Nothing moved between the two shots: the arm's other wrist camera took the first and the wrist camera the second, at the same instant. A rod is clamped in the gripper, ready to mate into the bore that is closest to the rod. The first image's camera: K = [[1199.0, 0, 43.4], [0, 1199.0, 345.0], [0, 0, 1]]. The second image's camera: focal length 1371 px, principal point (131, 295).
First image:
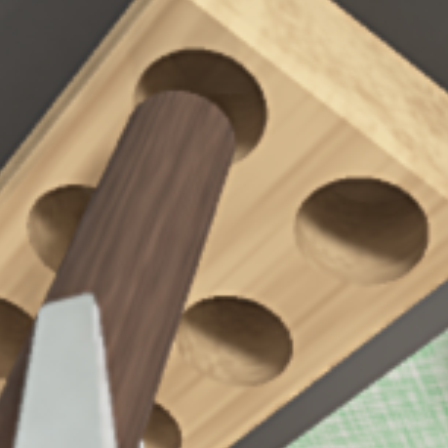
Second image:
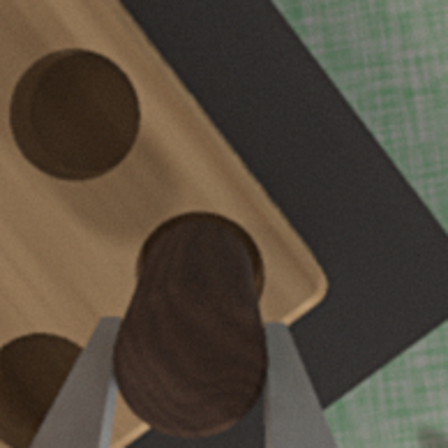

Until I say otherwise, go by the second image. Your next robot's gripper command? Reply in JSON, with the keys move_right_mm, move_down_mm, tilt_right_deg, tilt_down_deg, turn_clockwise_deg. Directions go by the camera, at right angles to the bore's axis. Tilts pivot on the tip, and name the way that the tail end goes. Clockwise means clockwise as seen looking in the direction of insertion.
{"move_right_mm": 0.1, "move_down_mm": 1.5, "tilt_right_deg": 0, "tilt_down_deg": 0, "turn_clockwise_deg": 0}

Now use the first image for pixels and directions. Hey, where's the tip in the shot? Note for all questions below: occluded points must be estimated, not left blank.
(180, 138)

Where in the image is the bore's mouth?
(199, 111)

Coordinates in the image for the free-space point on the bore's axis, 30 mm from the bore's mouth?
(162, 206)

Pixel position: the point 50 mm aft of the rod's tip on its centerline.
(108, 321)

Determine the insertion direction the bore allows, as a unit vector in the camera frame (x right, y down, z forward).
[0.28, -0.63, 0.72]

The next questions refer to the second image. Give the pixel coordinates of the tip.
(198, 274)

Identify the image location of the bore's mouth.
(199, 276)

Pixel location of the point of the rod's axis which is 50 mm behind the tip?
(193, 324)

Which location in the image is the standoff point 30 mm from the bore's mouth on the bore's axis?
(197, 302)

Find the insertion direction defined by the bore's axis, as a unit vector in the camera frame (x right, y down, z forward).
[0.06, -0.15, 0.99]

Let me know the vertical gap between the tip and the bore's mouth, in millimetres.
9 mm

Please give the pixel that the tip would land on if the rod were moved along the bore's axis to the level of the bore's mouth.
(199, 267)

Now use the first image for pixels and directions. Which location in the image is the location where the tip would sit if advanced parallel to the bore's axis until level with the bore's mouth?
(190, 113)

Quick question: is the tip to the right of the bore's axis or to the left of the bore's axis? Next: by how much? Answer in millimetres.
Left, 1 mm
